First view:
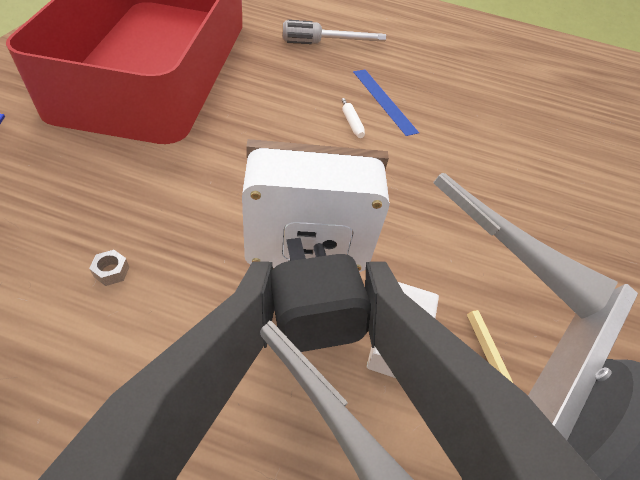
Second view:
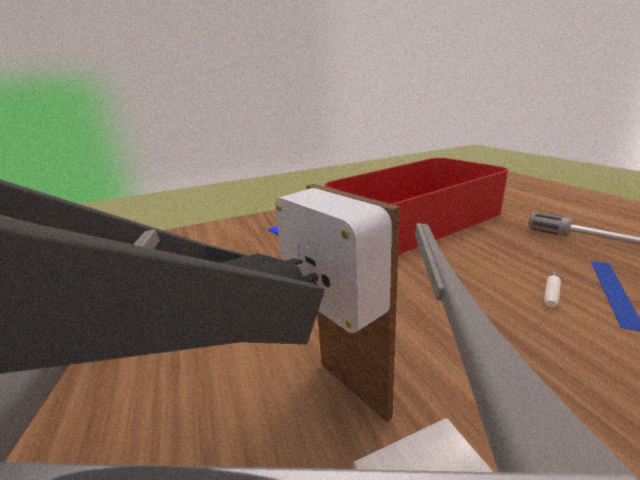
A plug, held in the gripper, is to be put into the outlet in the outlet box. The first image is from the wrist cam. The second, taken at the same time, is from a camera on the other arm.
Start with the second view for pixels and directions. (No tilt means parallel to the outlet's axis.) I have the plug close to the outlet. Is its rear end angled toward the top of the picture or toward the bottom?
Top
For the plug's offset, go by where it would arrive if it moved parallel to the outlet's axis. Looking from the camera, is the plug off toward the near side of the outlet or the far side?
Far side
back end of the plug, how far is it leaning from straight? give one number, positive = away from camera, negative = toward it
-15°
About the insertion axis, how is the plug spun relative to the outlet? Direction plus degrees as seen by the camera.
CCW 6°
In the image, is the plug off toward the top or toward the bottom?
Top
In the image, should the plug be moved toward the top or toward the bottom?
Bottom
